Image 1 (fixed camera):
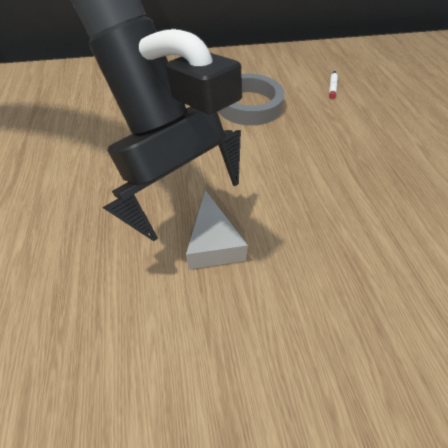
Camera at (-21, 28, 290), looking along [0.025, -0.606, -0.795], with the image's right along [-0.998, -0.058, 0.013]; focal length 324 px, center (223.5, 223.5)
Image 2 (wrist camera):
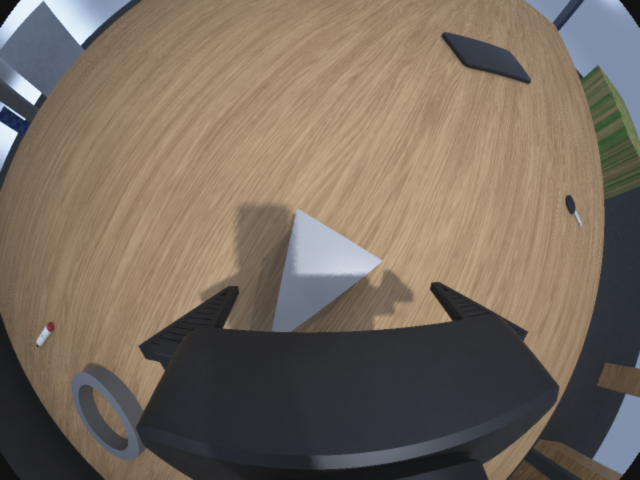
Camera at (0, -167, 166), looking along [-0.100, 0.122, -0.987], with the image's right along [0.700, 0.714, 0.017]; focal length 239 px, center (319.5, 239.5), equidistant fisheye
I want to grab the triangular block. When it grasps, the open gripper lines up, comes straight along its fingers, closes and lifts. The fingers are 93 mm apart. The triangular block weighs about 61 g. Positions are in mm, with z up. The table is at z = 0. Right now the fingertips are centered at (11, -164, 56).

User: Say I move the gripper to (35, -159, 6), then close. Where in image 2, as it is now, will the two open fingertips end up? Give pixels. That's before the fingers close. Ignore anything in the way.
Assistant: (291, 307) and (423, 302)

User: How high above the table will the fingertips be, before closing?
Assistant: 6 mm

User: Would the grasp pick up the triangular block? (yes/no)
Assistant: no
